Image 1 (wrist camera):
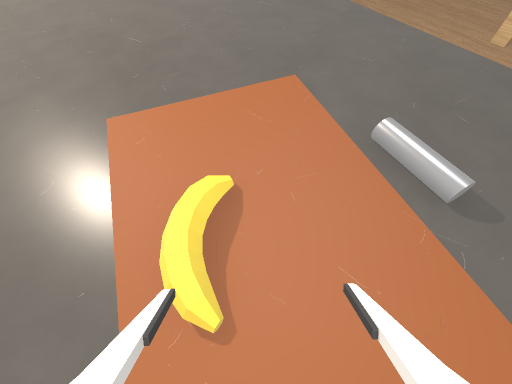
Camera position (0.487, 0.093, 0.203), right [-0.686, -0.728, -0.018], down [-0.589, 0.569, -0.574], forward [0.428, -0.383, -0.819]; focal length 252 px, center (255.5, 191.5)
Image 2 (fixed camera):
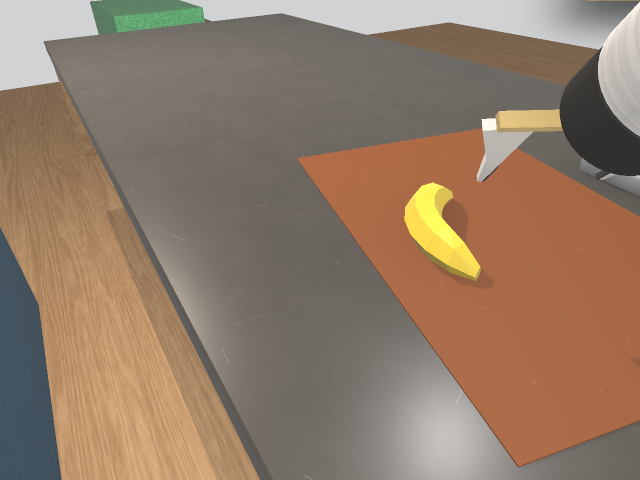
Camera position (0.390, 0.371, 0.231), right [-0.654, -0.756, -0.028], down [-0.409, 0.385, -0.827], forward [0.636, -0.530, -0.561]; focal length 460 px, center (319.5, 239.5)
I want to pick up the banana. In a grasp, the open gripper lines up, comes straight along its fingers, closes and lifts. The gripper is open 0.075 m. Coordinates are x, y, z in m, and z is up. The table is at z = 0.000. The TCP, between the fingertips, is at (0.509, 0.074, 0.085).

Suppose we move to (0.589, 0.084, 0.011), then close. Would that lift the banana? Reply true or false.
true

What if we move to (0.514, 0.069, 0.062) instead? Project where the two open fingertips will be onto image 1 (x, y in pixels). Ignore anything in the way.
(190, 290) and (329, 286)

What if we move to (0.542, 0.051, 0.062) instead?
(188, 234) and (310, 231)

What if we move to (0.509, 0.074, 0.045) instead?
(195, 309) and (324, 305)

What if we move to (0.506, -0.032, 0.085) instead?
(327, 169) and (452, 165)

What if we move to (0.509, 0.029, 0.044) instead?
(252, 258) and (367, 254)

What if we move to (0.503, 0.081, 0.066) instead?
(182, 321) and (335, 316)

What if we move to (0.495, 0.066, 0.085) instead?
(209, 302) and (381, 298)
